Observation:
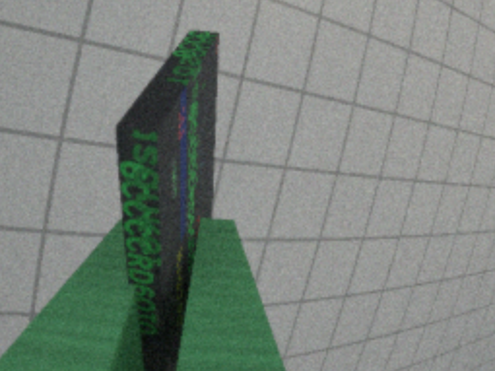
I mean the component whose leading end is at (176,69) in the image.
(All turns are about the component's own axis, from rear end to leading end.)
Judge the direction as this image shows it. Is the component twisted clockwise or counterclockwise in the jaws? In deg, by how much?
Clockwise, 9°
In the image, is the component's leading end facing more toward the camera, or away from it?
Toward
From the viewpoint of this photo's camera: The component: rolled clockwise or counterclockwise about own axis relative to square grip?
Clockwise
